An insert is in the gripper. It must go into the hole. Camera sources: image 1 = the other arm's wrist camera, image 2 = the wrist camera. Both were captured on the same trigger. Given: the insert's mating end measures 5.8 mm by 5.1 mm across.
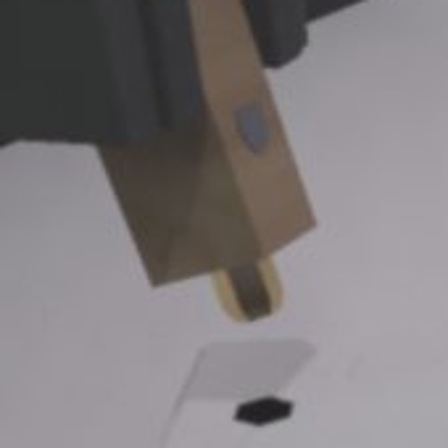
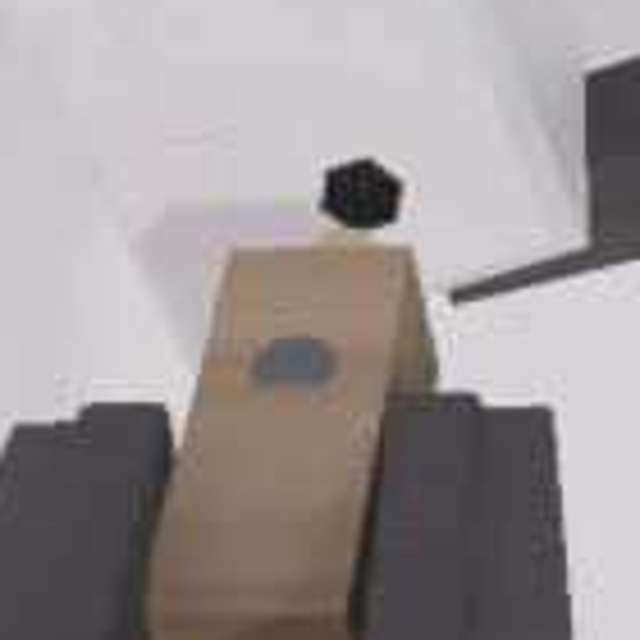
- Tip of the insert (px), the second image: (349, 248)
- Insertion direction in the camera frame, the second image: [-0.02, -0.54, 0.84]
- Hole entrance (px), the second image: (361, 196)
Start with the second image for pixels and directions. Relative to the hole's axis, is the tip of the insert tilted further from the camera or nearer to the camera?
Nearer
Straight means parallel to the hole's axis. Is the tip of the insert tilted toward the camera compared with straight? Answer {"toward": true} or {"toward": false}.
{"toward": true}
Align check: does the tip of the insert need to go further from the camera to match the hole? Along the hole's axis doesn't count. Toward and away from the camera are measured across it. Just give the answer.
Yes
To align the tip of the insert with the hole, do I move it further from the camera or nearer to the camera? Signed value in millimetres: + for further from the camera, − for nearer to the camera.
1.1
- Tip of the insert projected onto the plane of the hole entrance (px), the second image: (360, 181)
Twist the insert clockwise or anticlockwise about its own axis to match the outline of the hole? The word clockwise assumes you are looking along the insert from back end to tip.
Anticlockwise
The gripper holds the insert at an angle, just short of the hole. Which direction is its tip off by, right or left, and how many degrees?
Right, 2 degrees
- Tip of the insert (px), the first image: (259, 315)
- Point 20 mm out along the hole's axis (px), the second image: (338, 337)
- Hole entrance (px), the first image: (263, 411)
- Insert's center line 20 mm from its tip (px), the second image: (303, 476)
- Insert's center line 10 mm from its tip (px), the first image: (219, 209)
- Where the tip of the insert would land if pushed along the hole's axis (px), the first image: (274, 412)
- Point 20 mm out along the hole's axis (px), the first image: (231, 210)
